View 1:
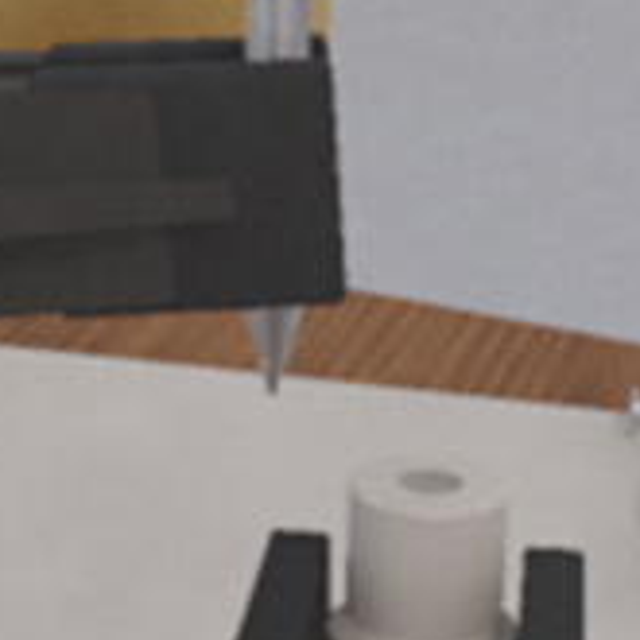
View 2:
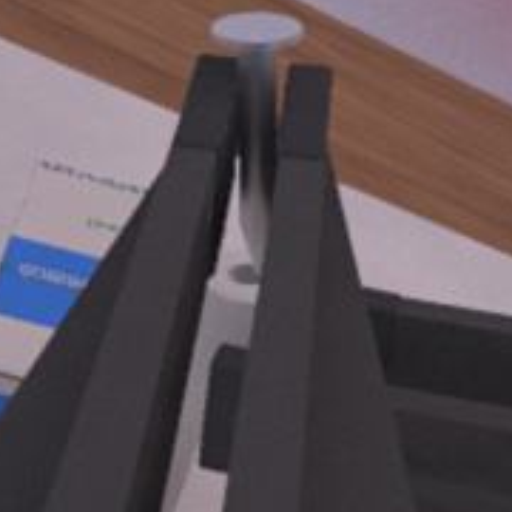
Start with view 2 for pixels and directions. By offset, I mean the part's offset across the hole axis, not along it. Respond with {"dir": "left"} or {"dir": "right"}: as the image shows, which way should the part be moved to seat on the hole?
{"dir": "left"}

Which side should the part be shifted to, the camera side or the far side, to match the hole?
The far side, 13.6 mm.

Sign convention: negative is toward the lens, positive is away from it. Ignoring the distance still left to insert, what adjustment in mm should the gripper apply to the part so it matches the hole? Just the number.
13.6

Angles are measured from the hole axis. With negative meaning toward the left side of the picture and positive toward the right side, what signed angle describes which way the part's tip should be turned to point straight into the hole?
-4°
